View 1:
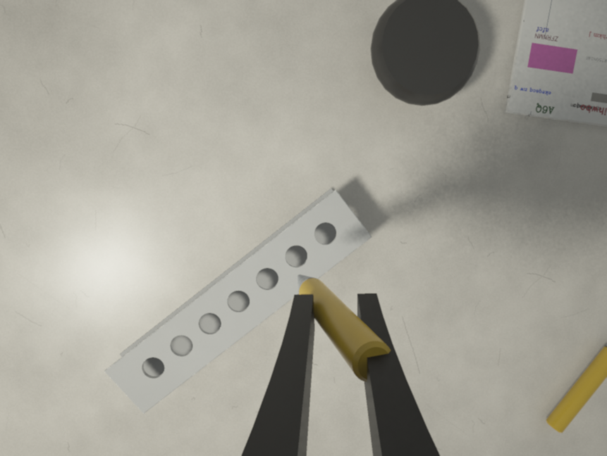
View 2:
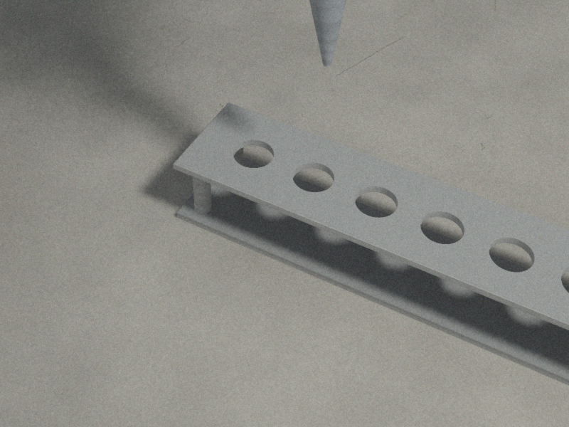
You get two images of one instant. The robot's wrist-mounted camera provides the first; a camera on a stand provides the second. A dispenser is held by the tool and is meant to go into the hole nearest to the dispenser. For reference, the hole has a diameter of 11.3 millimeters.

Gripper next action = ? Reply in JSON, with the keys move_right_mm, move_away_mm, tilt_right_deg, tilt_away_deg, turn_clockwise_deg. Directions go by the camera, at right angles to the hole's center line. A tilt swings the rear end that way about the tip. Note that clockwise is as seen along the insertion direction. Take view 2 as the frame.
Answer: {"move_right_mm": -0.8, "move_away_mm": -0.5, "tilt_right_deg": 4, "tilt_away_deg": -9, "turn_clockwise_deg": 0}
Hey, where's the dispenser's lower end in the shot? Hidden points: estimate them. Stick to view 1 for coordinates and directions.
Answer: (299, 276)
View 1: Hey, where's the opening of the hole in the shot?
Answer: (296, 256)
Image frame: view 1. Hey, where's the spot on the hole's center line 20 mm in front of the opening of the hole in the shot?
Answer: (297, 265)
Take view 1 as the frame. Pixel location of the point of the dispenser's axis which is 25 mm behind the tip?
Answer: (315, 294)
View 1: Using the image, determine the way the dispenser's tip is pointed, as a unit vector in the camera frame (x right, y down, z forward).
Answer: [-0.23, -0.14, 0.96]
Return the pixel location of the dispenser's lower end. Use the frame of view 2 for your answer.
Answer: (327, 64)
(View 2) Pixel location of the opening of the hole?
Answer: (313, 177)
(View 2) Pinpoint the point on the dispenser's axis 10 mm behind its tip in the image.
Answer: (327, 25)
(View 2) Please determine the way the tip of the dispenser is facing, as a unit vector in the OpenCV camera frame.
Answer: [0.03, 0.79, 0.61]
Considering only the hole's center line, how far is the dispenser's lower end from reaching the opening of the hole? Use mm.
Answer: 37.2 mm
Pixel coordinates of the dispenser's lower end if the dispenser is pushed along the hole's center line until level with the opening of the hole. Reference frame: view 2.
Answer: (316, 176)
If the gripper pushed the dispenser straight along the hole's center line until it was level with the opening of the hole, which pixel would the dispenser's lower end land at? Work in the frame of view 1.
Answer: (296, 258)
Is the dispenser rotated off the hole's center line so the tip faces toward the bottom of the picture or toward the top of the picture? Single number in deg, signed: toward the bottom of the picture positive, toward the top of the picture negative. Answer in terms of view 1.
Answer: -1
